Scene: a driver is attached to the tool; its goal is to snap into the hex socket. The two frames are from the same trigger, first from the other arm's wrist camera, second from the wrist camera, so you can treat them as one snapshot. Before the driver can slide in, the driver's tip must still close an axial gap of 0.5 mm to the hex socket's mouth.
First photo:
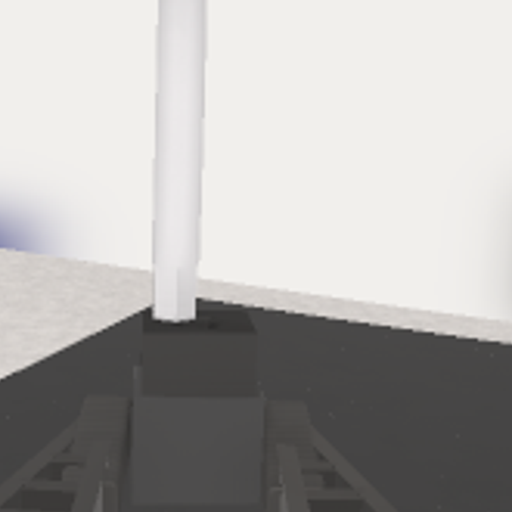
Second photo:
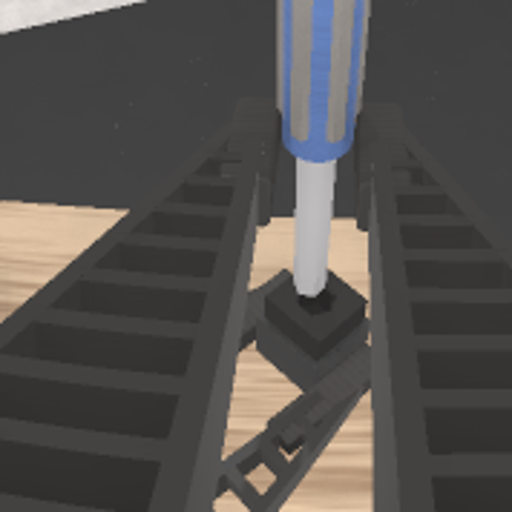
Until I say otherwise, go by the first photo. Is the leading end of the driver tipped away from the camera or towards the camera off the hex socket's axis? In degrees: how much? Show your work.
If it were straight, the driver would be seen about 77° from end-on
It's seen about 74° from end-on
Its back end leans 77 - 74 = 3° towards the camera, so its leading end points away from the camera
Answer: away, 3°

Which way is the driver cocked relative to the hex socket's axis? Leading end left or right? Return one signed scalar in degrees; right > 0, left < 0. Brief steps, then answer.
Leading end at [173, 317]
50 mm back along its center line: [181, 37]
If it were straight, that would be at [177, 37]
The difference has a component of 4.3 px right
At about 5.72 px/mm, that's 4.3 / 5.72 = 0.8 mm
Its back end leans asin(0.8 / 50) = 1° that way, so its leading end points left
Answer: -1

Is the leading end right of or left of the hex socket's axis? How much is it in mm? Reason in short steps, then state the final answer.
Leading end at [173, 317], hex socket at [197, 321]
Gap along the axis ≈ 0.5 mm
Pushed straight in, it lands at [173, 319]
Its miss has a component of 23.8 px left
Scale that way ≈ 5.54 px/mm
Offset = 23.8 / 5.54 = 4.3 mm
Answer: left, 4.3 mm
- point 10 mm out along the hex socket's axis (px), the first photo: [198, 267]
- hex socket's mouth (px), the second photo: [316, 298]
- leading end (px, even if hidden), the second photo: [309, 284]
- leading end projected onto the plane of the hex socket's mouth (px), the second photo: [309, 285]

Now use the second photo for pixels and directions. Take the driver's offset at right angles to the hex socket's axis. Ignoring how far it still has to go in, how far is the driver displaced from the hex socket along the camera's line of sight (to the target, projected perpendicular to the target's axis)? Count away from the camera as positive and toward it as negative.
+3.8 mm

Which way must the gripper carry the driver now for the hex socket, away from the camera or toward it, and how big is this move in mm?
Toward the camera, 3.8 mm.
